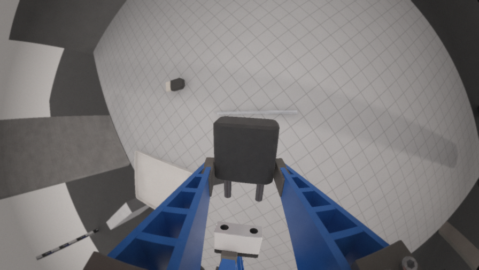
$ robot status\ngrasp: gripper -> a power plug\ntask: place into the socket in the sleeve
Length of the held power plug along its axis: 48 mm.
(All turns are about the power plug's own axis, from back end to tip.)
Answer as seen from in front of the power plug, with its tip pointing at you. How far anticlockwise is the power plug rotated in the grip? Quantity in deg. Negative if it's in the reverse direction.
10
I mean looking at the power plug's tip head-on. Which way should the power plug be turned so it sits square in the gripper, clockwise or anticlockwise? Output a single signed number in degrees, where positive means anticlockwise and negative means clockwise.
-10
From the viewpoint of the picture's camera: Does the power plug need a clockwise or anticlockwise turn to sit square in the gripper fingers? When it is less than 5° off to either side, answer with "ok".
Anticlockwise
